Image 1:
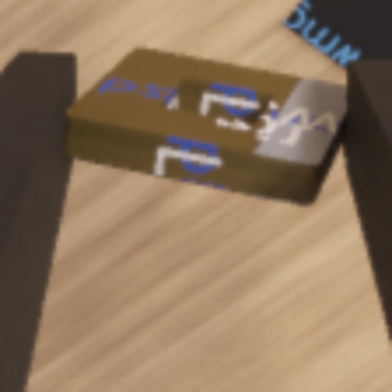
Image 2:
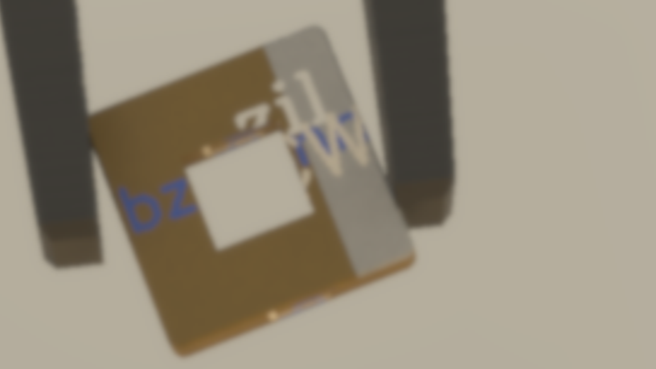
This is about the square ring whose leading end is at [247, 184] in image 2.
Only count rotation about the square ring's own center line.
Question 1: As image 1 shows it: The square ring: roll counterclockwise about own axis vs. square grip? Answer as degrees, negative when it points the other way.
-15
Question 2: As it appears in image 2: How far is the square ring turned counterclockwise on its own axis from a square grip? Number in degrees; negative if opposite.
15
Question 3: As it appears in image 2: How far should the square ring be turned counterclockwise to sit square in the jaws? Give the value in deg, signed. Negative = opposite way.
-15
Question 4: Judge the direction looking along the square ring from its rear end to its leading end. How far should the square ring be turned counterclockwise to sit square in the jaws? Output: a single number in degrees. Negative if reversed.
15
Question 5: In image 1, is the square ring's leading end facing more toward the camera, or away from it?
away
